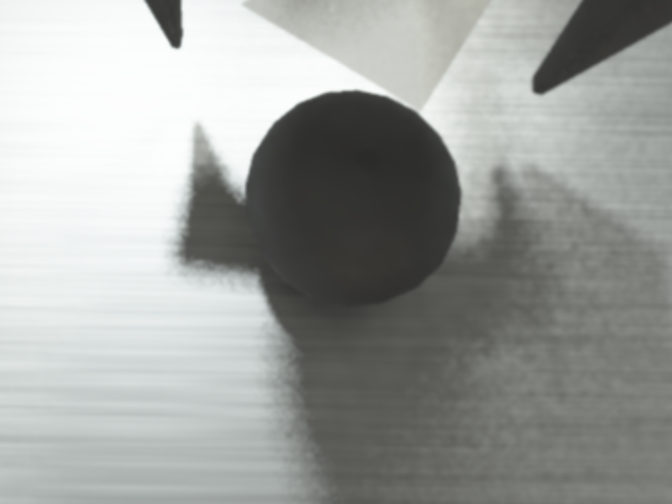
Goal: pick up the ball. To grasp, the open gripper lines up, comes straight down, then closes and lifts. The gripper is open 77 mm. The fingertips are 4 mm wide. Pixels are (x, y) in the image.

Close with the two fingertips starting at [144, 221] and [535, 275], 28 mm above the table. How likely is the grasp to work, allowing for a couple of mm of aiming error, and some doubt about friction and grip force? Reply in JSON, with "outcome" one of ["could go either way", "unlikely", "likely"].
{"outcome": "could go either way"}
